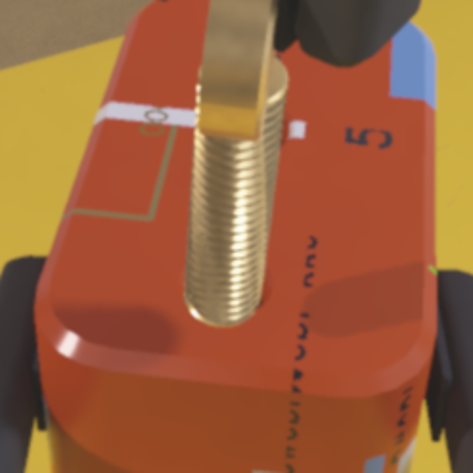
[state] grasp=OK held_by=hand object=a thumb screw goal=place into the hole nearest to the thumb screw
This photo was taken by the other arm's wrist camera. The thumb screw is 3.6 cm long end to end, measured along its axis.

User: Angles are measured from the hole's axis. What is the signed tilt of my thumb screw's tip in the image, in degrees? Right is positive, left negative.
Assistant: -2.2°
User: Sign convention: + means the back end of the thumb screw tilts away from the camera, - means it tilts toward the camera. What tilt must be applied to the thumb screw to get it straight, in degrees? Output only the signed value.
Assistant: +5.5
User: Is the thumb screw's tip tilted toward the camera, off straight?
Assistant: No.
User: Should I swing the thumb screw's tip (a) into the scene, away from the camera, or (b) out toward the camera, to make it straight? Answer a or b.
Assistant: b
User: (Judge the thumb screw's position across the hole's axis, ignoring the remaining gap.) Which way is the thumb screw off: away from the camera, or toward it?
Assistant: toward
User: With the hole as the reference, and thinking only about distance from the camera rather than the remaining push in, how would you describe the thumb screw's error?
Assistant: Closer to the camera than the target
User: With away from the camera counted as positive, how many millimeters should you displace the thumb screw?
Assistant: 6.0 mm
